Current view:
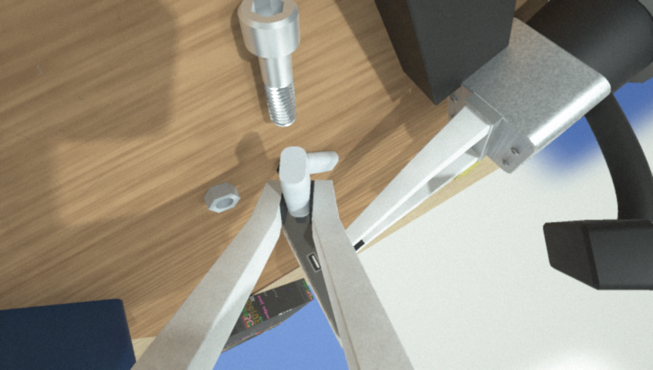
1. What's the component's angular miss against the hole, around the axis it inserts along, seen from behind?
29.1 degrees clockwise

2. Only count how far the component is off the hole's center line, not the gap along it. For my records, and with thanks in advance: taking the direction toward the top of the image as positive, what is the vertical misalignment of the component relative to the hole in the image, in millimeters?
+4.0 mm

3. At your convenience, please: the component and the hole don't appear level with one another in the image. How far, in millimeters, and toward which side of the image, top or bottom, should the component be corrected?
Toward the bottom, 4.0 mm

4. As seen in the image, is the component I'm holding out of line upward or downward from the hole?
upward

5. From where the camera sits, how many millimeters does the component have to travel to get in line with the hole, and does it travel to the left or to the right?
2.6 mm, to the right

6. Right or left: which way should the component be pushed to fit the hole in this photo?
It should be pushed to the right.
